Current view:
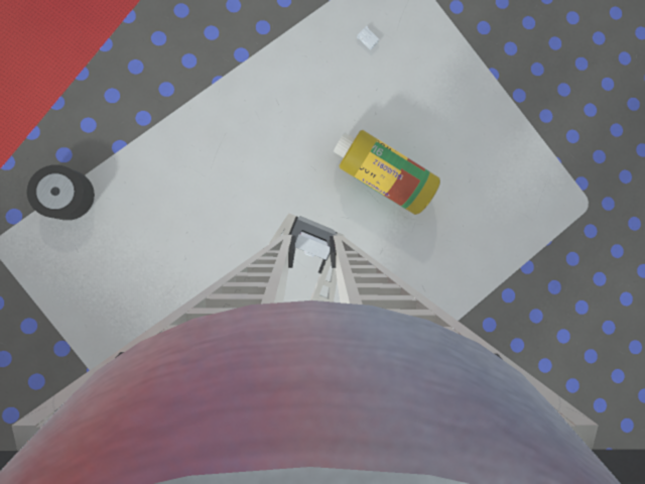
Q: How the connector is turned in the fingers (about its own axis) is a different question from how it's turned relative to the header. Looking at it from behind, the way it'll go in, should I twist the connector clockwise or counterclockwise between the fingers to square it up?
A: counterclockwise
